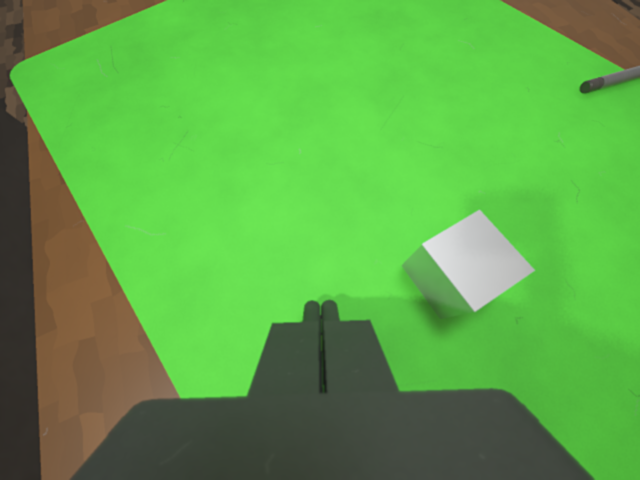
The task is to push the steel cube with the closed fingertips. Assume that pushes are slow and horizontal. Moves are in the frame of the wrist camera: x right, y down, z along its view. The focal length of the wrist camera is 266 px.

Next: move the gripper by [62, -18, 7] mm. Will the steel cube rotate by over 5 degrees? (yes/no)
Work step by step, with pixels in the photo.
The push goes from [320, 313] to [430, 278].
In the photo, it goes mostly right.
The center of mass is at [458, 267]. Projected to the push's height, it's at [452, 271].
The push's line passes through the center of mass.
Pushing right, through the center of mass, slides it with almost no turn.
Answer: no
